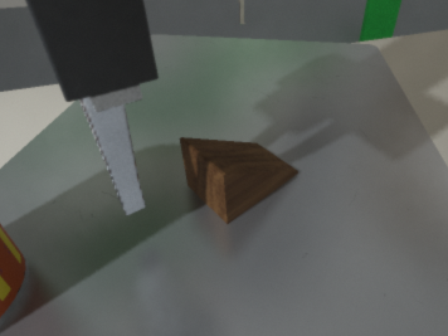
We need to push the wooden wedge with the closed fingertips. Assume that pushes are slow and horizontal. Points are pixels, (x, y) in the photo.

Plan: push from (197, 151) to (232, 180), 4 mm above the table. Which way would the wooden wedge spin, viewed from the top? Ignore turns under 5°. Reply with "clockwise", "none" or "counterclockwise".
none
